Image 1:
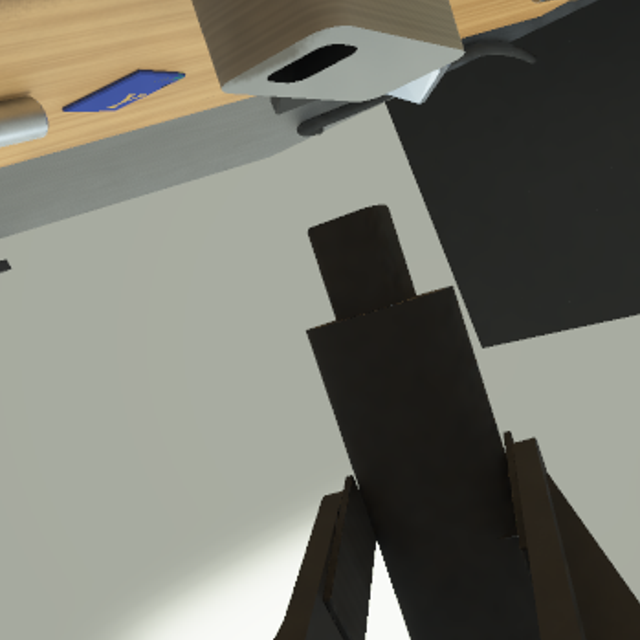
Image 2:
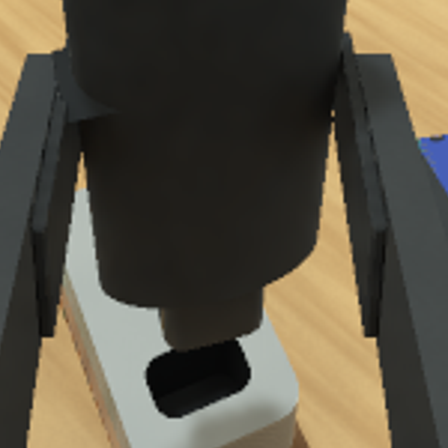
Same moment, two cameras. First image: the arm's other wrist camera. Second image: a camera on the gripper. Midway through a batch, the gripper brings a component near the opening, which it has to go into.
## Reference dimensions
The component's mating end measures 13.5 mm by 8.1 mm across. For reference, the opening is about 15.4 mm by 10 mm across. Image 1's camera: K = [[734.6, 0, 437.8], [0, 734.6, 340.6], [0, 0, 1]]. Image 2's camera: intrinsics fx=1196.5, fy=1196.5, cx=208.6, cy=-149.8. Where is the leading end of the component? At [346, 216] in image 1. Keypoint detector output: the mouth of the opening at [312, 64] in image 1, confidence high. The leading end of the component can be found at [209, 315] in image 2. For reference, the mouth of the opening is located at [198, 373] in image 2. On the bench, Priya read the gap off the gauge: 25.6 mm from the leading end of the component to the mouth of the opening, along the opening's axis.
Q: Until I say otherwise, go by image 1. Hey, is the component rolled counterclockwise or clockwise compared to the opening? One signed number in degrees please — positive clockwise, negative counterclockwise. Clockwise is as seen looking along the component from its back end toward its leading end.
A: +8.6
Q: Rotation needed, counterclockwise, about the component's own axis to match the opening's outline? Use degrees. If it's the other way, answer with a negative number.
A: +8.6
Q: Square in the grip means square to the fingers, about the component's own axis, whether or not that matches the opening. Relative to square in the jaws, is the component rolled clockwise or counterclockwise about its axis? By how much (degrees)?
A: 14.5 degrees counterclockwise
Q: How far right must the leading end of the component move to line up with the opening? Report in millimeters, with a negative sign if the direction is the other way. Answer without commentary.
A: +2.3
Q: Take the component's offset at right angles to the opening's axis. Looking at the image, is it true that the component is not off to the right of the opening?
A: Yes
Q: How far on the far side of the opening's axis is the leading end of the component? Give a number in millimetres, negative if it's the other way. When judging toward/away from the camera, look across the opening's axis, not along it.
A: -2.6
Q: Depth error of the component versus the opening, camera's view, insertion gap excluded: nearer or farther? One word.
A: nearer
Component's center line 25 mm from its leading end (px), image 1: [393, 359]
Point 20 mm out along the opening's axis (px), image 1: [350, 181]
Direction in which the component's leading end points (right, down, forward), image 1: [-0.30, -0.95, -0.11]
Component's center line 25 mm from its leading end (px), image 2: [210, 220]
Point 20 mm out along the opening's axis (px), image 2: [197, 312]
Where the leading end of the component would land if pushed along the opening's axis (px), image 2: [209, 394]
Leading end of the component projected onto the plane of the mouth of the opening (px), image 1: [296, 63]
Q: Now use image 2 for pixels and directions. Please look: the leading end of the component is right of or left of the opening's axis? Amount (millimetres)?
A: 1.7 mm right
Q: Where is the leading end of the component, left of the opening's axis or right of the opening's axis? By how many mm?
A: 1.7 mm right
